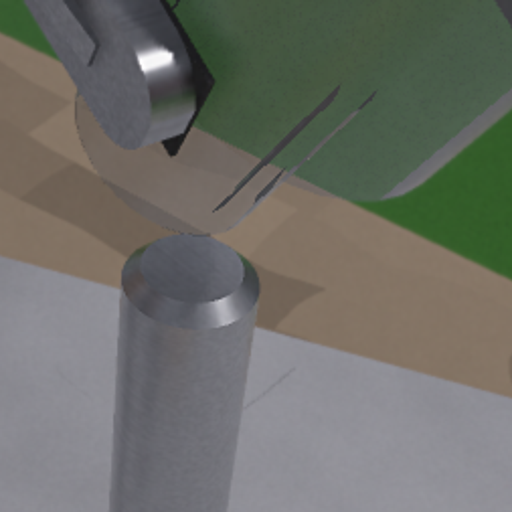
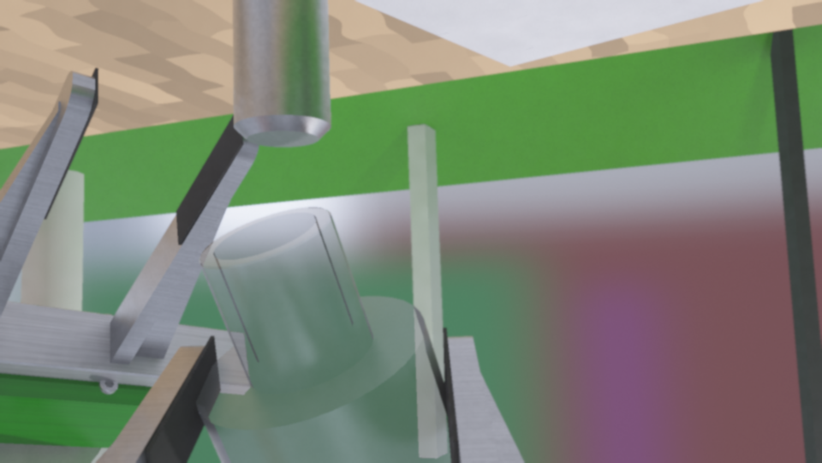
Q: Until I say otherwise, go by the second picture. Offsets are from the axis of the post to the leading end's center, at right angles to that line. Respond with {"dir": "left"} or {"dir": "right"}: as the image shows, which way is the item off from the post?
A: {"dir": "left"}
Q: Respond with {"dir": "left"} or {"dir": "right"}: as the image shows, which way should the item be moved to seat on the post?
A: {"dir": "right"}
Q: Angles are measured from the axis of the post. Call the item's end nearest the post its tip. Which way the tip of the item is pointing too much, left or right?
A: It points too much to the left.
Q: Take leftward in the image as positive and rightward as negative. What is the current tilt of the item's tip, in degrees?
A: 19°
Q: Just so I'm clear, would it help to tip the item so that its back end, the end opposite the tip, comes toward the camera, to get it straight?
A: Yes
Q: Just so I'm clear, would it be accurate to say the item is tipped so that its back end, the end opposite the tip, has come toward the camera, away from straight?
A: No
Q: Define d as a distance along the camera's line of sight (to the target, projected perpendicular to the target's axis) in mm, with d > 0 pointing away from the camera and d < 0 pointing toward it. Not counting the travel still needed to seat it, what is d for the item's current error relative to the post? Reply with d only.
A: -2.2
